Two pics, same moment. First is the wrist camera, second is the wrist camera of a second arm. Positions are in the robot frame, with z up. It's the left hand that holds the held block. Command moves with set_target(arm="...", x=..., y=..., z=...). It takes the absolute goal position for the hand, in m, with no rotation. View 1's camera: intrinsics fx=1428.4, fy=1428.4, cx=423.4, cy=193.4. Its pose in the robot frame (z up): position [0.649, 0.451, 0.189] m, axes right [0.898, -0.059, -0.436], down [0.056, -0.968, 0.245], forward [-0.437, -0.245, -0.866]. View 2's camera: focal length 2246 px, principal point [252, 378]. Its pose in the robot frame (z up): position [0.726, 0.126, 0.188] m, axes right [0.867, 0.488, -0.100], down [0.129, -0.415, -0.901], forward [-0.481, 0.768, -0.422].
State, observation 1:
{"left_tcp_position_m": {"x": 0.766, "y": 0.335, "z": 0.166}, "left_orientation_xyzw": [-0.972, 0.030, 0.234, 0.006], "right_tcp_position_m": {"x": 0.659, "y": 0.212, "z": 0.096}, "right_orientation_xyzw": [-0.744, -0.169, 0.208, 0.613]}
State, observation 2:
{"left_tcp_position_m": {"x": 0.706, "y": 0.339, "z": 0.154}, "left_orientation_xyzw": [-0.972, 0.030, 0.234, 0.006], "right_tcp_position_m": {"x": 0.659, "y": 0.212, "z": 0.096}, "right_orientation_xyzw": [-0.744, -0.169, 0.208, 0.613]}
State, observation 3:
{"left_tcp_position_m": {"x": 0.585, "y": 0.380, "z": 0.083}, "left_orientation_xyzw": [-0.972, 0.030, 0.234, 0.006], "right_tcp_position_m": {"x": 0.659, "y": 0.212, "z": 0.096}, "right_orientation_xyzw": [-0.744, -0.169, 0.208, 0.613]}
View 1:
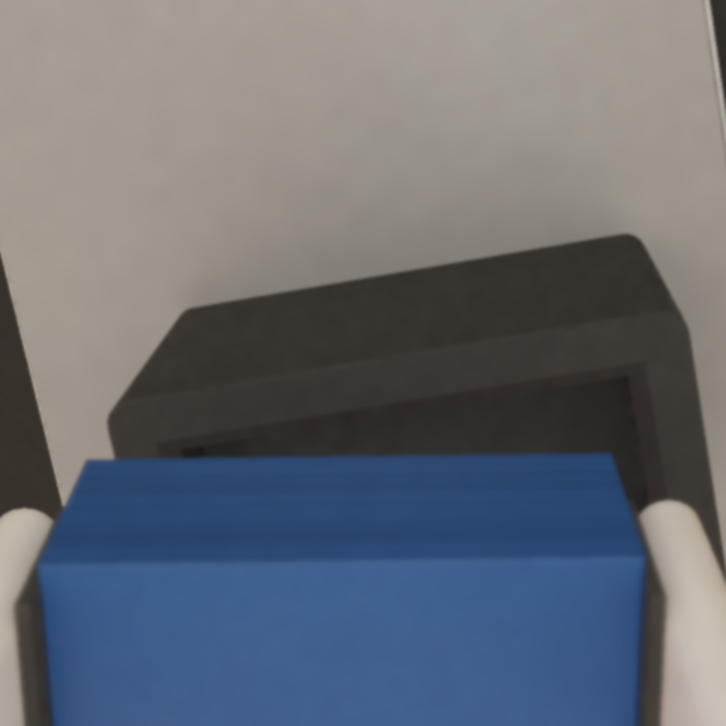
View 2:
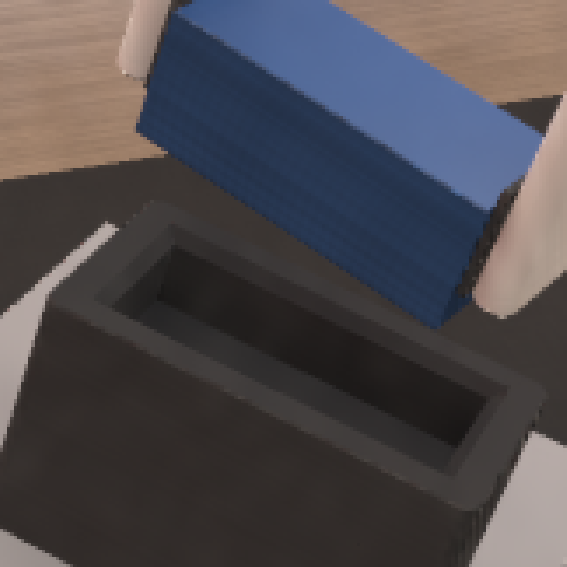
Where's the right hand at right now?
{"x": 0.659, "y": 0.212, "z": 0.096}
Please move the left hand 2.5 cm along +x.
set_target(arm="left", x=0.610, y=0.380, z=0.083)
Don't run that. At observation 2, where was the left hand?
{"x": 0.706, "y": 0.339, "z": 0.154}
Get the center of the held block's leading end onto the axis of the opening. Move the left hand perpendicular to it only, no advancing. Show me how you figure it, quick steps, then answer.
Now at {"x": 0.585, "y": 0.380, "z": 0.083}
Move by {"x": 0.006, "y": -0.004, "z": -0.002}
x: 0.585 + 0.006 = 0.591
y: 0.380 - 0.004 = 0.376
z: 0.083 - 0.002 = 0.081
Final answer: set_target(arm="left", x=0.591, y=0.376, z=0.081)
